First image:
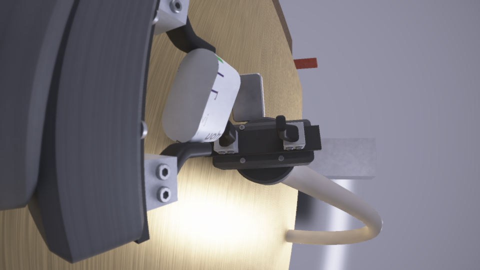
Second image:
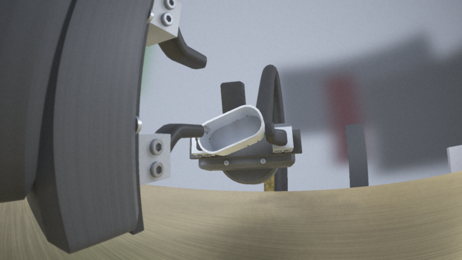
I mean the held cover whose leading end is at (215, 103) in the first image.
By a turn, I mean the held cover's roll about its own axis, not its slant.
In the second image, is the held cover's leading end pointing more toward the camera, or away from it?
Toward
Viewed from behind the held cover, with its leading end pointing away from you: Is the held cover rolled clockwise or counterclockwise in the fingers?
Clockwise
